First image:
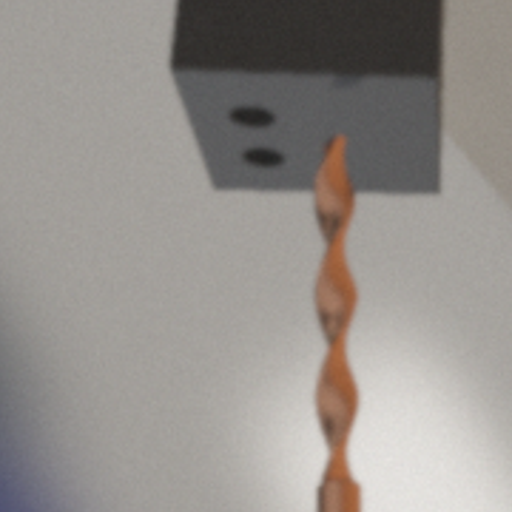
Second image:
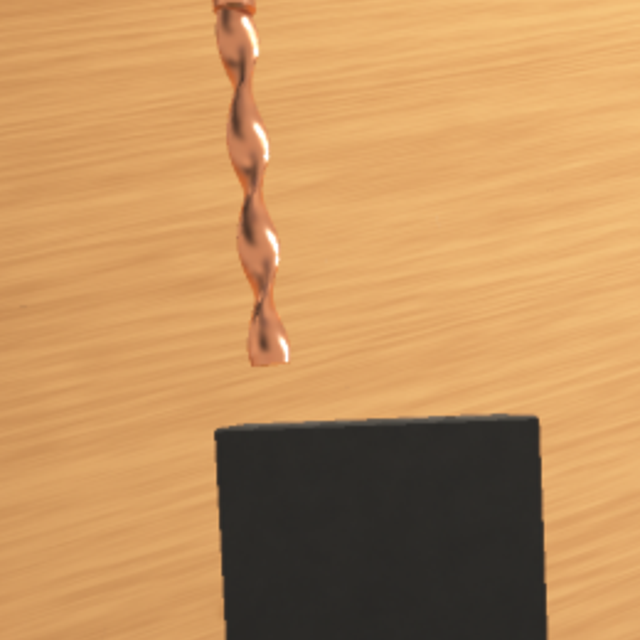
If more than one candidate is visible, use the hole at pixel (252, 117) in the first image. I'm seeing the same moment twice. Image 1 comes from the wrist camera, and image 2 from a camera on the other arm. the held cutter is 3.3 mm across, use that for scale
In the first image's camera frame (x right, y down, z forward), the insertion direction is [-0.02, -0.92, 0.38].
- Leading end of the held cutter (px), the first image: (334, 145)
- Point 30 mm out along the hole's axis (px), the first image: (223, 466)
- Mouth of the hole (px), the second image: (328, 422)
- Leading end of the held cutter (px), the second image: (270, 364)
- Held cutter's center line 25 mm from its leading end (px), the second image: (239, 52)
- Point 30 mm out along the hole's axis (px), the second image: (308, 12)
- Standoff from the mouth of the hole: 4.7 mm
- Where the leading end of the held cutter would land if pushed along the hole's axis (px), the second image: (273, 423)
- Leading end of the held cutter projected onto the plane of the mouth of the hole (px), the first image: (337, 94)

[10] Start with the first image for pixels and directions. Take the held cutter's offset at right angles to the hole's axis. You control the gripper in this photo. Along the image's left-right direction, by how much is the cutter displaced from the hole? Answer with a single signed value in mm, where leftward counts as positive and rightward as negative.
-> -6.7 mm

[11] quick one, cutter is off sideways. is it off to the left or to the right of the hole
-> to the right

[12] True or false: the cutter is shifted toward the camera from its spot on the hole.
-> True

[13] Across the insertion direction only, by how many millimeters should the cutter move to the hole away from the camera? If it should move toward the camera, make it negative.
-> +5.4 mm

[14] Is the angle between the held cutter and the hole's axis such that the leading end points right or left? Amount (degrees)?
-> Left, 3°

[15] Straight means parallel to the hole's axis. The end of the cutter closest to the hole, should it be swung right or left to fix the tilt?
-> It should be swung right.

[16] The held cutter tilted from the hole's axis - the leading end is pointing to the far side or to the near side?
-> Far side

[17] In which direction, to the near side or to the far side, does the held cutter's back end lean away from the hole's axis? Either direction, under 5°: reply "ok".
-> ok
